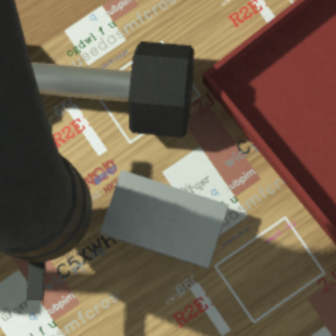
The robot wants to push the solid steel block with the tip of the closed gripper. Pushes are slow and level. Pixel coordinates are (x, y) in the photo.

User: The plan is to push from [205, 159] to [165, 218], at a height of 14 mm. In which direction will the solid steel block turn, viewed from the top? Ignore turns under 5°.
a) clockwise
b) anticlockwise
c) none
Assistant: c
